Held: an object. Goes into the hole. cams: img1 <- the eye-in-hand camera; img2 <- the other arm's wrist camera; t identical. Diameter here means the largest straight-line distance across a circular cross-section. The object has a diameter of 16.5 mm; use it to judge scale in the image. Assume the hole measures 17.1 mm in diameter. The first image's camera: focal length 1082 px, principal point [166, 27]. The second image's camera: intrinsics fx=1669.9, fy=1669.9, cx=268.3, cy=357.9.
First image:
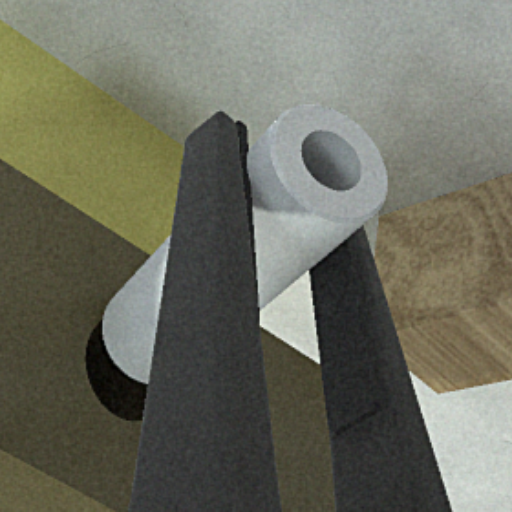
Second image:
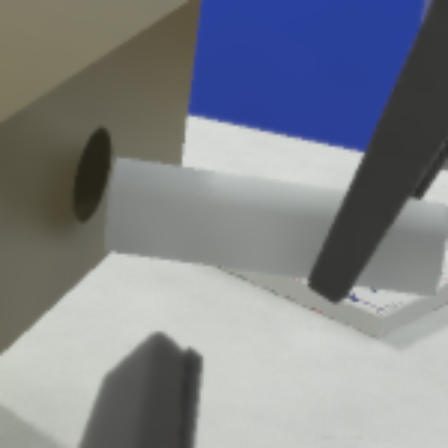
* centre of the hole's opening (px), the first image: [129, 365]
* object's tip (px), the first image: [150, 333]
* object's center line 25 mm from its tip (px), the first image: [216, 270]
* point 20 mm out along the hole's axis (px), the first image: [208, 333]
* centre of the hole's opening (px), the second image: [92, 175]
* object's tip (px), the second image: [111, 204]
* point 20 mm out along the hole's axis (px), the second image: [201, 201]
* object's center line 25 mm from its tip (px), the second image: [253, 224]
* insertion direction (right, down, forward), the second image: [-0.95, -0.25, 0.20]
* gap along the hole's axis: 3.9 mm
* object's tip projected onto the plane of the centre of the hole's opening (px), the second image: [90, 199]
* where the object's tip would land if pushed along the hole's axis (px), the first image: [136, 339]

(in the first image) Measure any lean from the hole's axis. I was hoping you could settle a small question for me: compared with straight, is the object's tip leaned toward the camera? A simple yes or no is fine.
No

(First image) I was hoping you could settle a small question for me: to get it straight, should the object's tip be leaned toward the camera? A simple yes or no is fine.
Yes

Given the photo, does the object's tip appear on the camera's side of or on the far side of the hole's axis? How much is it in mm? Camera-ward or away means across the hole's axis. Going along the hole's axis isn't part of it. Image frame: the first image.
3.1 mm to the far side

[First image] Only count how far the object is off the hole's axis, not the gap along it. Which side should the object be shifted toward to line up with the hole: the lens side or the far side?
the lens side

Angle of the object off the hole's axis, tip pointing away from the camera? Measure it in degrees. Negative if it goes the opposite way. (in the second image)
-13

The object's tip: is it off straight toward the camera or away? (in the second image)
Toward, by 13°.
